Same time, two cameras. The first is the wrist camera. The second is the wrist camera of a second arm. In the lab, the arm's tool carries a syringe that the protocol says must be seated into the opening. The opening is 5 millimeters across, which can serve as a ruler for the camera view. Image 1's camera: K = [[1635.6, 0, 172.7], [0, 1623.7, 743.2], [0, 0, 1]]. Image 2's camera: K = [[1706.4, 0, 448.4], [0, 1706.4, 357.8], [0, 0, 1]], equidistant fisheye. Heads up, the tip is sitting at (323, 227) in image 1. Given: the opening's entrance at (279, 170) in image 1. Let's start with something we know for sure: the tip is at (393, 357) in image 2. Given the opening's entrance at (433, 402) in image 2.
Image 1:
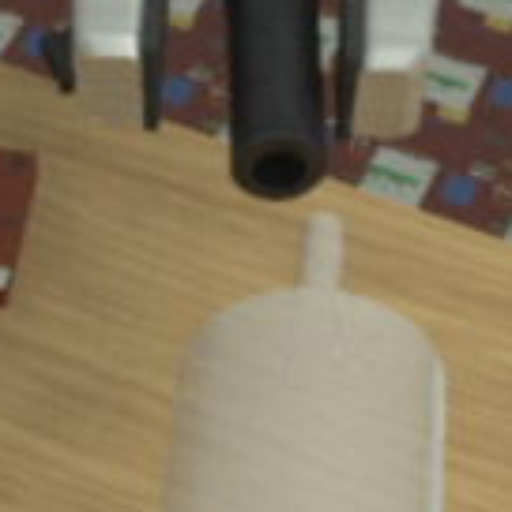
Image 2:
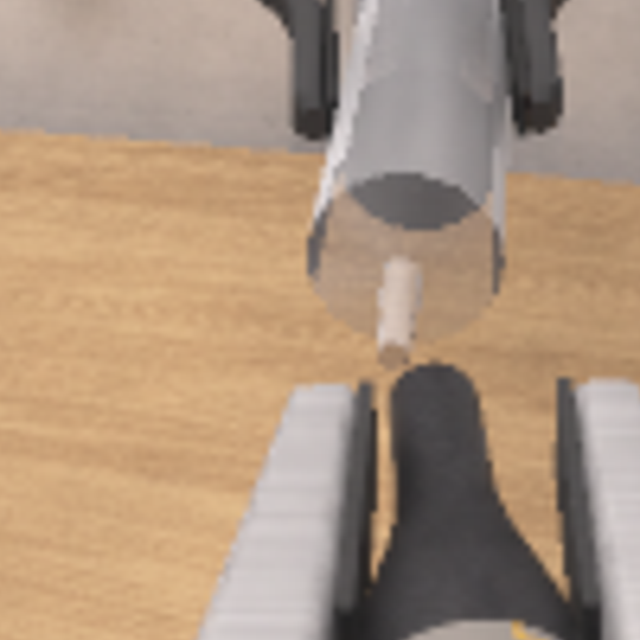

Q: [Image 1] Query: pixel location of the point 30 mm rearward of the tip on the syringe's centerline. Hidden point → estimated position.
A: (301, 491)
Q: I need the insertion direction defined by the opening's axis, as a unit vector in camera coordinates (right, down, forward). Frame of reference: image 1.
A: [-0.01, -0.92, 0.38]
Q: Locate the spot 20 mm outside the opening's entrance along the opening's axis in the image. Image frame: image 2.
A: (421, 316)
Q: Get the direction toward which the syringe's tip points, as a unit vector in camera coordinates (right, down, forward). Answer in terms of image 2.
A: [-0.04, 0.56, -0.83]
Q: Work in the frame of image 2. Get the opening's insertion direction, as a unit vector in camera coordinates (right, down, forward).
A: [0.07, 0.44, -0.90]
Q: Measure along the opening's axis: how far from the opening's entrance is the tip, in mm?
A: 7.6 mm
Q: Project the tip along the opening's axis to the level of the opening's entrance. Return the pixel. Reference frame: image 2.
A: (396, 391)
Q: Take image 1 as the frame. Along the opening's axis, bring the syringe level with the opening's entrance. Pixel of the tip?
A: (319, 159)
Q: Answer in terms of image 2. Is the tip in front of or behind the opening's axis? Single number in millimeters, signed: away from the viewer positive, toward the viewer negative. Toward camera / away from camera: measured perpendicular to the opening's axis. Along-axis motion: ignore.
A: -1.6
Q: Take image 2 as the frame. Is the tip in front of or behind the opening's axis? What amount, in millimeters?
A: in front, 1.6 mm
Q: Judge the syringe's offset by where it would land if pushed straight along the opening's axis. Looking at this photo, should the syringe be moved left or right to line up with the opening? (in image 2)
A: It should be moved right.
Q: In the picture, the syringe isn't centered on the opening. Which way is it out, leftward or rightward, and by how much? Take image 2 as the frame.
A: Leftward, 3.4 mm
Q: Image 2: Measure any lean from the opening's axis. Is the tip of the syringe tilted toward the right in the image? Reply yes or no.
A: no
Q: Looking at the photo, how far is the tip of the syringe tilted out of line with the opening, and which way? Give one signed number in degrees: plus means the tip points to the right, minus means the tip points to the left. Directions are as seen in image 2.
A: -7°
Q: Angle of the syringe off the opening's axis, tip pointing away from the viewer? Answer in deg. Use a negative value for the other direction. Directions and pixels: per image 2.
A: 7
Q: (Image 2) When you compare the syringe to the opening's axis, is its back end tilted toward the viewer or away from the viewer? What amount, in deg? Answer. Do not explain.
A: toward, 7°
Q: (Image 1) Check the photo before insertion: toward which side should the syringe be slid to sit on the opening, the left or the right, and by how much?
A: The left, 3.6 mm
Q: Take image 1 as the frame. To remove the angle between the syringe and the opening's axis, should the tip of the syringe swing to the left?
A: yes
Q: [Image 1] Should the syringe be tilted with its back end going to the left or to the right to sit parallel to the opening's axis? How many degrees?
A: right, 6°
